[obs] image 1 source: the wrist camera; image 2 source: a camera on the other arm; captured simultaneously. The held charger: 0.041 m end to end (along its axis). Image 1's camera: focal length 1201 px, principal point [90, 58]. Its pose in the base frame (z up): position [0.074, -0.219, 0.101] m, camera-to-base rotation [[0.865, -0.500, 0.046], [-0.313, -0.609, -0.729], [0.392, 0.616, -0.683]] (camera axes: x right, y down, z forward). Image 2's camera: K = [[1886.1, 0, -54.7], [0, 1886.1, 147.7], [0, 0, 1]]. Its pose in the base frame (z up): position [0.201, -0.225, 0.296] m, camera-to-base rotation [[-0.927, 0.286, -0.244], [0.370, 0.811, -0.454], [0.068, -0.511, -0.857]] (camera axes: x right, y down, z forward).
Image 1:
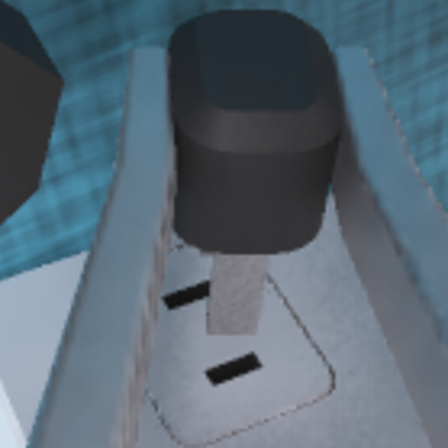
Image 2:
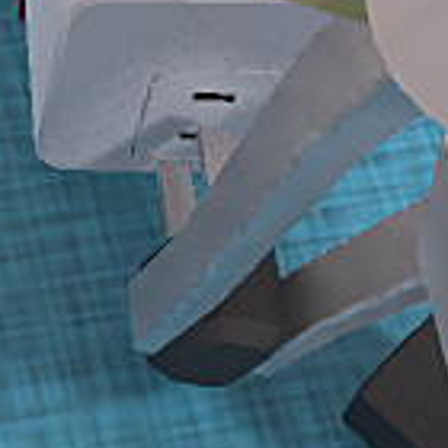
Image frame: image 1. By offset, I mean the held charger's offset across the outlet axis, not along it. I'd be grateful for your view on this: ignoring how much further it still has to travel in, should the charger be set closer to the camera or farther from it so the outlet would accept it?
closer
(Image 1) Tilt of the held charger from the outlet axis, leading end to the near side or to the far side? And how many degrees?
0°
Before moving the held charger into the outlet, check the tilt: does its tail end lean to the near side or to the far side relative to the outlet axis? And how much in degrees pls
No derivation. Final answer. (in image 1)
0°
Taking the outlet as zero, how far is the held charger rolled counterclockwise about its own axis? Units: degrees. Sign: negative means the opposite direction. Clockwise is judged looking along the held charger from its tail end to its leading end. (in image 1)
-23
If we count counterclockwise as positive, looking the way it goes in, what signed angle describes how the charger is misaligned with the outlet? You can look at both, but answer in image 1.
-23°
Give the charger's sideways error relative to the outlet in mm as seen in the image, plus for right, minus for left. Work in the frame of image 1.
+1.4 mm
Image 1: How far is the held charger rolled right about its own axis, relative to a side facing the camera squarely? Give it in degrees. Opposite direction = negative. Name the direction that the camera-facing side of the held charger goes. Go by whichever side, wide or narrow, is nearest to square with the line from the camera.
11
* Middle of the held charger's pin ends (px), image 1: [226, 291]
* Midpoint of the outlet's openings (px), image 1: [210, 331]
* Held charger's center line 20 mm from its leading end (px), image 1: [239, 190]
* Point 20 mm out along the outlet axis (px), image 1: [221, 233]
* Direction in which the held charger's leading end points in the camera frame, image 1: [0.00, 0.74, 0.67]
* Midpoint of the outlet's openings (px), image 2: [207, 117]
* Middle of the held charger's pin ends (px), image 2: [193, 147]
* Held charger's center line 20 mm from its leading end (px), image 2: [205, 249]
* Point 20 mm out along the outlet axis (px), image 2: [219, 217]
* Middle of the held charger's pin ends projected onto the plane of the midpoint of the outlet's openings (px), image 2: [190, 121]
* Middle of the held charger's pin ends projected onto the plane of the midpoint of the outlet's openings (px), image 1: [223, 314]
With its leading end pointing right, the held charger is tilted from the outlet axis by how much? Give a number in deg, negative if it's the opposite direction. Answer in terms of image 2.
0
